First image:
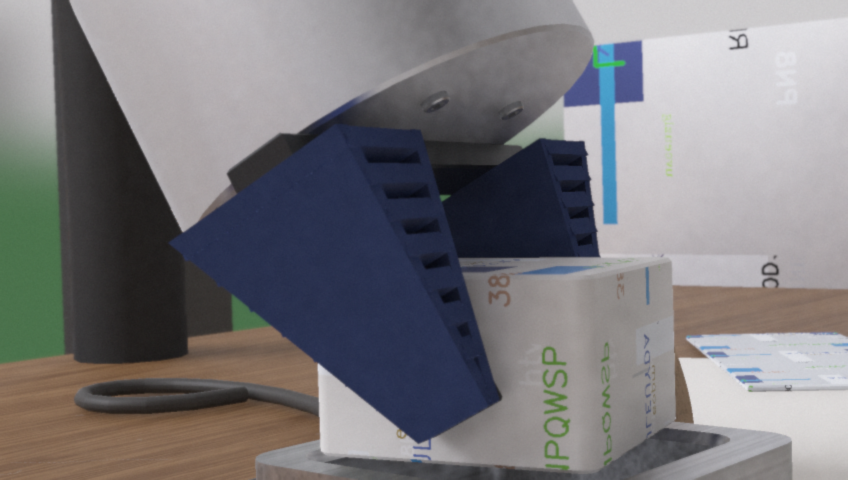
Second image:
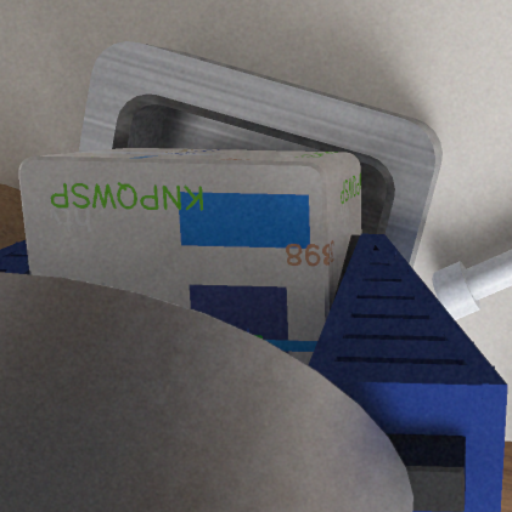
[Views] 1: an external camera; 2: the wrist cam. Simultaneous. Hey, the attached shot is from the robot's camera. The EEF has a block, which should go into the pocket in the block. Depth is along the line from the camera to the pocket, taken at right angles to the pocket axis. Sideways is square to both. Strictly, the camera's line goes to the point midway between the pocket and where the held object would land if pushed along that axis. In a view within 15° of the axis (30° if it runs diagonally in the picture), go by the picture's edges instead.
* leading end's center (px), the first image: (505,437)
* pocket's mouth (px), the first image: (519,446)
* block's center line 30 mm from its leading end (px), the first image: (501,270)
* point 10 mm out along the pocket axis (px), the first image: (518,391)
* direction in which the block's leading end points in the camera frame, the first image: [0.03, 1.00, 0.03]
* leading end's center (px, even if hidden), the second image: (244,269)
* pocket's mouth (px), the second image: (234,260)
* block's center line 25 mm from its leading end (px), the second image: (194,300)
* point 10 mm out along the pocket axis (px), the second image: (216,270)
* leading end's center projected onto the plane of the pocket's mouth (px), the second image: (247,267)
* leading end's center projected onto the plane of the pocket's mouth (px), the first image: (506,448)

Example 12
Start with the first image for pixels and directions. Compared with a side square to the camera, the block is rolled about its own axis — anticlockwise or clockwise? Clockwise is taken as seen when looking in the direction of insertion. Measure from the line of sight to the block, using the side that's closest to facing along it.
clockwise

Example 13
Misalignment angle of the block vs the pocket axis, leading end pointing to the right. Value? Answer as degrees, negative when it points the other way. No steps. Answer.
0

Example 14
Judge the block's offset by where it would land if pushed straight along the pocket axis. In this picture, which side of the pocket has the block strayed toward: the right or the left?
It has strayed toward the left.

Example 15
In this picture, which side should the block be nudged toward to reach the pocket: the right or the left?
It should be nudged toward the right.

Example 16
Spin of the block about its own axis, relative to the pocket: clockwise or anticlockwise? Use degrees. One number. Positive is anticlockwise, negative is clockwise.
+15

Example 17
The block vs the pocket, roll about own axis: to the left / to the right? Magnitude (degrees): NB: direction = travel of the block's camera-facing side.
right, 15°

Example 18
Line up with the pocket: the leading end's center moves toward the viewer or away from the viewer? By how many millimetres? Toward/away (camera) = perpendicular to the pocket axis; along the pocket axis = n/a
away, 2.0 mm

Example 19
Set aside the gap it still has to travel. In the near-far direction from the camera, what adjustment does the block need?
Move it farther from the camera.
